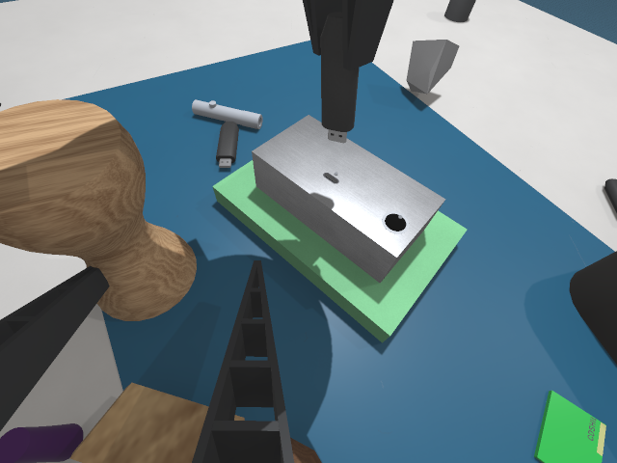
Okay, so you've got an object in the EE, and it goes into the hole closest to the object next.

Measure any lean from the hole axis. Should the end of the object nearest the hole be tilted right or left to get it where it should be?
left
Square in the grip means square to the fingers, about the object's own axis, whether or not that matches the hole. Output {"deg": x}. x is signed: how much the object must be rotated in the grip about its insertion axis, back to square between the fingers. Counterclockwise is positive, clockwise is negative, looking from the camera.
{"deg": -30}
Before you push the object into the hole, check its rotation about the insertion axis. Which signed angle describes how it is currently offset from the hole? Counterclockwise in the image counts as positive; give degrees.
+20°
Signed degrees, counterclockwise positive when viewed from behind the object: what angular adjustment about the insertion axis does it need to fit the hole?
-20
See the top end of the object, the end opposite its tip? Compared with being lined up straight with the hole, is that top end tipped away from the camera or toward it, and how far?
Away from the camera, 4 degrees.
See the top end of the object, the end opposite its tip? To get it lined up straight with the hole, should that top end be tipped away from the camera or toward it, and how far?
Toward the camera, 4 degrees.
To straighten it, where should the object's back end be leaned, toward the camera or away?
It should be leaned toward the camera.
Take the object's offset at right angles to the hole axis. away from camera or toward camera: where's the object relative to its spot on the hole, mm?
toward camera, 3.9 mm
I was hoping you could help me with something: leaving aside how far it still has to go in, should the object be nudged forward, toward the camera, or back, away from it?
back
